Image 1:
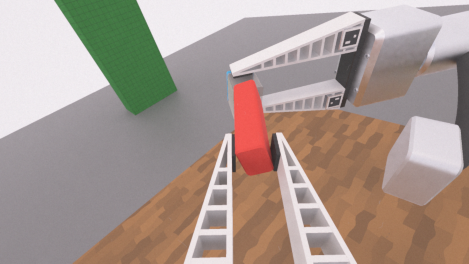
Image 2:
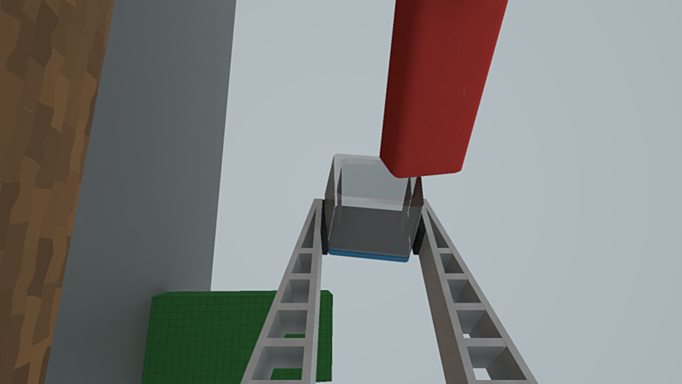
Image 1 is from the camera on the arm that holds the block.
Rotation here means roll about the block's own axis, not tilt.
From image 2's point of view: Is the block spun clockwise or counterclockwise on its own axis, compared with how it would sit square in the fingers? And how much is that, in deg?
19.6 degrees counterclockwise
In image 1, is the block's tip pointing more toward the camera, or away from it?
Away
